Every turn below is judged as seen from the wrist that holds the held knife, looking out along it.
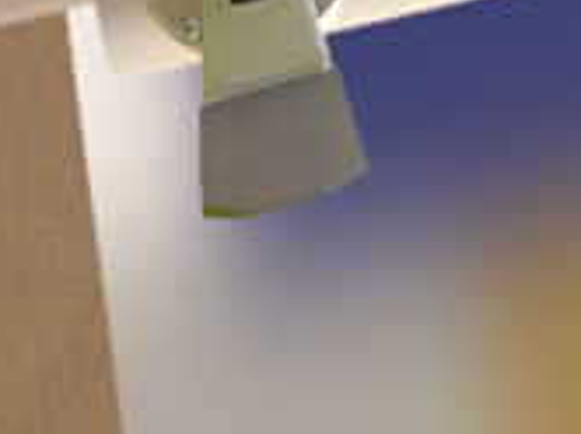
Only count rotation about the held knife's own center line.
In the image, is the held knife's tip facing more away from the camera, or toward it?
Toward

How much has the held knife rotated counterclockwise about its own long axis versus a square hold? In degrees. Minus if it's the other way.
-3
